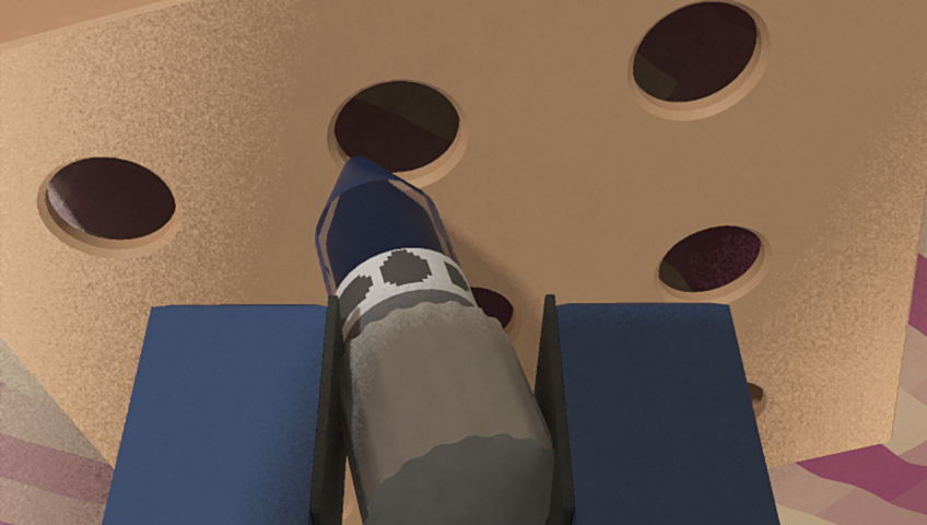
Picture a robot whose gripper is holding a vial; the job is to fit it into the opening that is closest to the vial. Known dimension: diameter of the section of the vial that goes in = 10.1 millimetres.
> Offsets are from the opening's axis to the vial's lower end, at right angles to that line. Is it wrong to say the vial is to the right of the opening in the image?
Yes
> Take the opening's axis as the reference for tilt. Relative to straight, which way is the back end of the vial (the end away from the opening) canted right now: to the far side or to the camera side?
Camera side
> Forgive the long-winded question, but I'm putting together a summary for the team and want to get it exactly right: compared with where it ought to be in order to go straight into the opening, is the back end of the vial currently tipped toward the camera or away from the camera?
Toward
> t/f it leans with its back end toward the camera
true
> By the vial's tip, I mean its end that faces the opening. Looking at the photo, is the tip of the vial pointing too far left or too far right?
It's pointing too far left.
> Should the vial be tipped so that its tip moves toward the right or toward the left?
Its tip should move toward the right.
